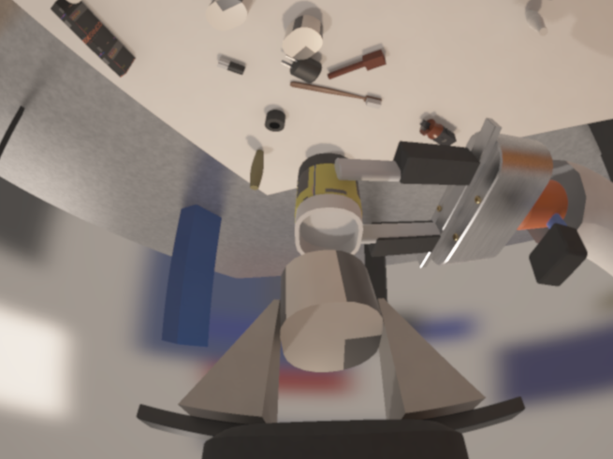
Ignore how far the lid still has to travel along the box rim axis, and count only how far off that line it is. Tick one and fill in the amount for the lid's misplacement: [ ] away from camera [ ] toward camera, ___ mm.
Away from camera, 3.0 mm
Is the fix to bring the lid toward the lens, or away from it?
Toward the lens, 3.0 mm.
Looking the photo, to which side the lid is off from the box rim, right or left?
Left
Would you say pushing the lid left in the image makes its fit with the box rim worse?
Yes
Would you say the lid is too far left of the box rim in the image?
Yes
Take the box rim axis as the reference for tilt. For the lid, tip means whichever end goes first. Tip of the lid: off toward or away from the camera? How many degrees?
Away, 14°
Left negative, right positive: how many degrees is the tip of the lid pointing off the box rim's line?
-5°
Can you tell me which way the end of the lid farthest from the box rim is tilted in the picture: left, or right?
Right
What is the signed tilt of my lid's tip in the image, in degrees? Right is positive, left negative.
-5°
